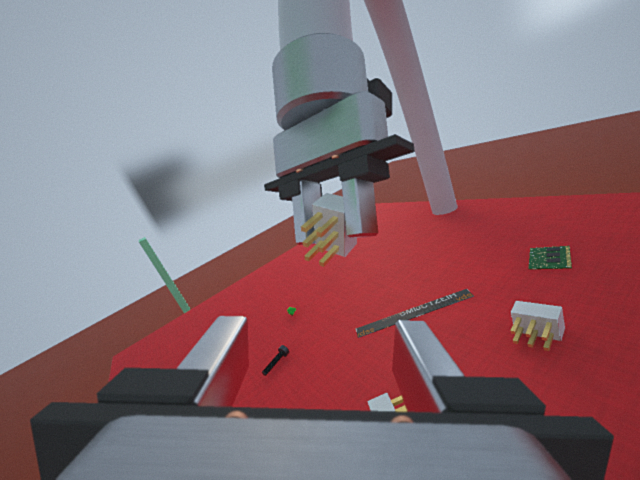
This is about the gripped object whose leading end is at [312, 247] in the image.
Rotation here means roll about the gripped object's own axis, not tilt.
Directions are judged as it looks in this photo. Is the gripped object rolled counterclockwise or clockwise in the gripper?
clockwise
